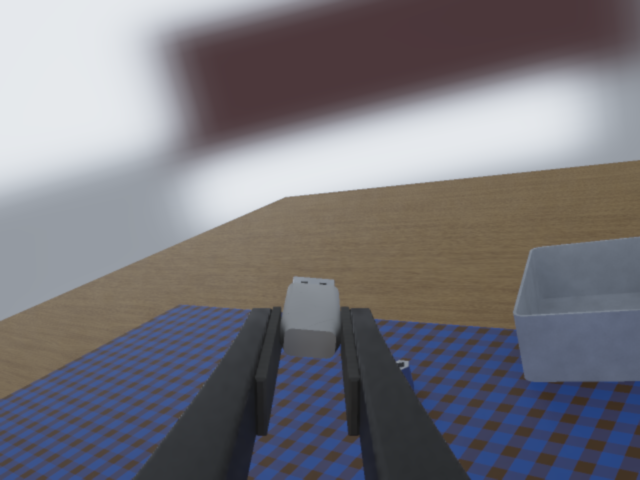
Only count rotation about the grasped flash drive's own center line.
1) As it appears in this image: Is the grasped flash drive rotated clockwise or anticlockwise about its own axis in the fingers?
Clockwise
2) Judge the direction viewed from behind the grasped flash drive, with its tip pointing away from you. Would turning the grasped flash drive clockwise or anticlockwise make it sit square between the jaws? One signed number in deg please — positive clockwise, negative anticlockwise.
-5
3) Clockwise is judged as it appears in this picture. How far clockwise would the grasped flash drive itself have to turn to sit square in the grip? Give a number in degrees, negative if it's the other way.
-5
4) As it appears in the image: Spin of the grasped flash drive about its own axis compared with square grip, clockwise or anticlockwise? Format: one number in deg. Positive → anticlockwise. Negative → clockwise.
-5
